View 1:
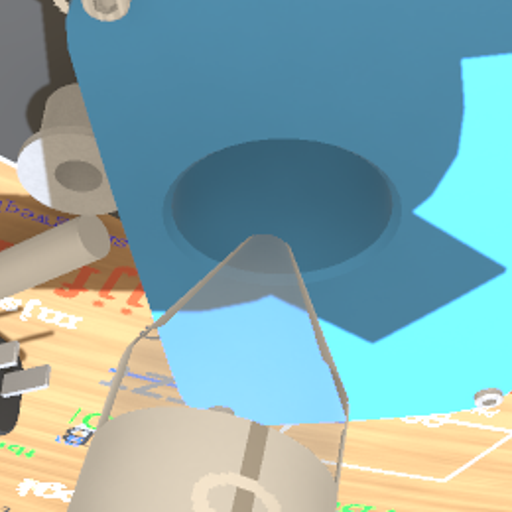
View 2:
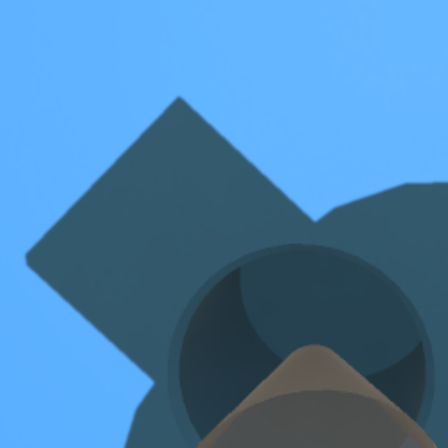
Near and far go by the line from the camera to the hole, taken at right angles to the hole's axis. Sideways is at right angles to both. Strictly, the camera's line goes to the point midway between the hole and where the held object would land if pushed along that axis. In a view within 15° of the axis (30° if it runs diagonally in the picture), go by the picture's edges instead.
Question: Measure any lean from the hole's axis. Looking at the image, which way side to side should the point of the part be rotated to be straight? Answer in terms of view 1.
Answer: Left
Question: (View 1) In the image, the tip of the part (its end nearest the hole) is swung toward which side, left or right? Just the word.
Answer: right
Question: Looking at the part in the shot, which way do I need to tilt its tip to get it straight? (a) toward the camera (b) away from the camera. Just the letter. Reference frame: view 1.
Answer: a
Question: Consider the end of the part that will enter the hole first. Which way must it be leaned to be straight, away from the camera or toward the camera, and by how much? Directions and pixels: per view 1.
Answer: Toward the camera, 9°
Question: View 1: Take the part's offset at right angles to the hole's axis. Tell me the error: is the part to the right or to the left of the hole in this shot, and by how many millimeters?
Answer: To the left, 2 millimeters
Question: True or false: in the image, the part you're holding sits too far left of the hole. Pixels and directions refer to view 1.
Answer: True
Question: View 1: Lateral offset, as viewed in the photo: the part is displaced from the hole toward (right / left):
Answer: Left
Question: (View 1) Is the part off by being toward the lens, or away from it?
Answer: Away from the lens, 2 mm.
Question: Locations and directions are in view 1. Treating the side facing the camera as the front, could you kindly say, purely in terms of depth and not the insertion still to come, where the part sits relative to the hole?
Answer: Behind it
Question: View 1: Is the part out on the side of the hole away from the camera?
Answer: Yes
